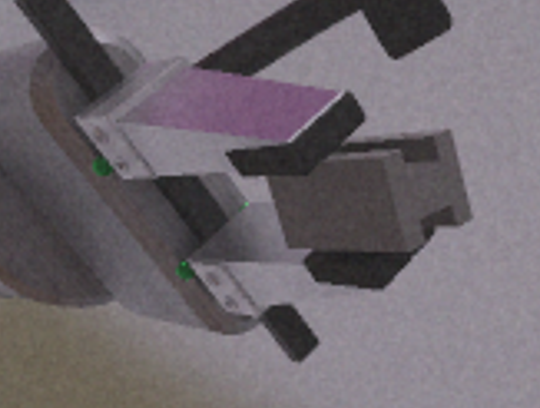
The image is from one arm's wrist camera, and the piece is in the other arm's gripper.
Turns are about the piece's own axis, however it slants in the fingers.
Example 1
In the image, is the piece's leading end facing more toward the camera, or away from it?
Toward
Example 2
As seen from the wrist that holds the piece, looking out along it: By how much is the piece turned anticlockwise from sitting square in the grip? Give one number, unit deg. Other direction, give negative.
20
